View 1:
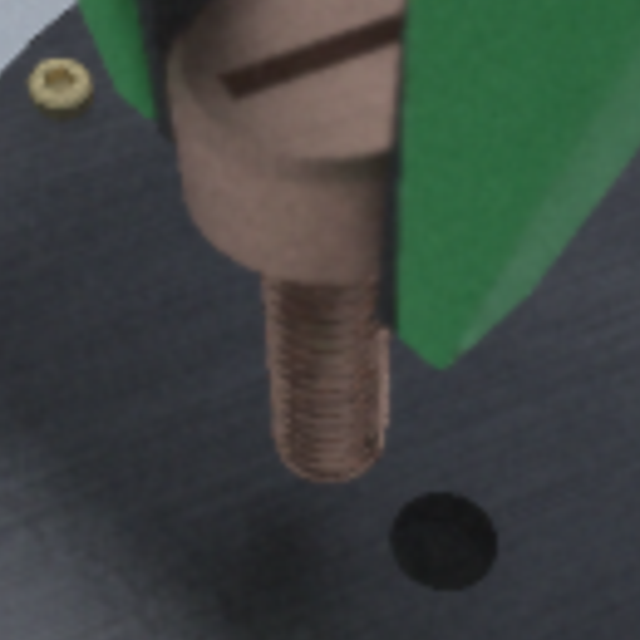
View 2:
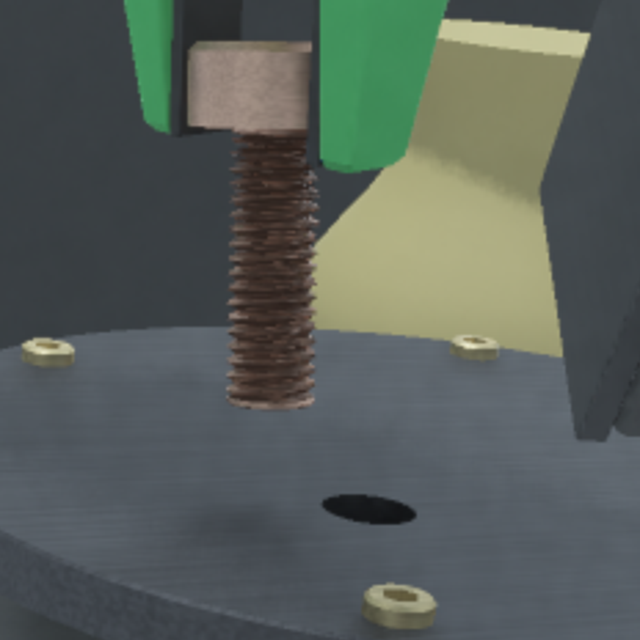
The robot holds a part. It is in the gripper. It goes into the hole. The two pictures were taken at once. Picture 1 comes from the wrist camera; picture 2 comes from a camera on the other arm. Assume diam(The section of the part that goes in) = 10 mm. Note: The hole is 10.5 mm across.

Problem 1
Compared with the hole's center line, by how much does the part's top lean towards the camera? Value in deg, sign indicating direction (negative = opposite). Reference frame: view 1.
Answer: -4

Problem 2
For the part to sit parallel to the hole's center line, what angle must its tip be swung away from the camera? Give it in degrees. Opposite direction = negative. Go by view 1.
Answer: 4

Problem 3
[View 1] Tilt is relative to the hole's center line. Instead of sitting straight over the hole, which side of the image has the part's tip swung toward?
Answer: Right

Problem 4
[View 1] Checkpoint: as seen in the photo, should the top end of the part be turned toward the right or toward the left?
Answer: right

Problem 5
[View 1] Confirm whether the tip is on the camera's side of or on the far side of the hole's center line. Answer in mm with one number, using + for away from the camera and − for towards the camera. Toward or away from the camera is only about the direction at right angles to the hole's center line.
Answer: 2

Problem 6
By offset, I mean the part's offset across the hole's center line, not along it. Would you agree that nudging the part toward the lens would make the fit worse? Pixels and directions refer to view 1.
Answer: No
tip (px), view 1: [329, 439]
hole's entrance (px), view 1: [444, 540]
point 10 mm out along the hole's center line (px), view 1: [463, 493]
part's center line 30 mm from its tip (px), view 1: [326, 175]
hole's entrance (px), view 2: [369, 509]
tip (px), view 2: [270, 403]
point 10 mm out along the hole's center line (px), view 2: [380, 421]
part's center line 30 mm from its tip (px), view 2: [275, 128]
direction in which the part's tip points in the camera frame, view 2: [-0.01, 0.98, 0.18]
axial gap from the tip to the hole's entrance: 9 mm
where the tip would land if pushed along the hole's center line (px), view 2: [261, 484]
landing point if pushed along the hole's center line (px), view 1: [321, 487]

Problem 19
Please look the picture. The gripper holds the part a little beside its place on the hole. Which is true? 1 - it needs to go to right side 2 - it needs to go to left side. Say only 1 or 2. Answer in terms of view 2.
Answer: 1

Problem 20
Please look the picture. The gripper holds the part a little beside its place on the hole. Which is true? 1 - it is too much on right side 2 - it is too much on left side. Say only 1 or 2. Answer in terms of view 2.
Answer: 2
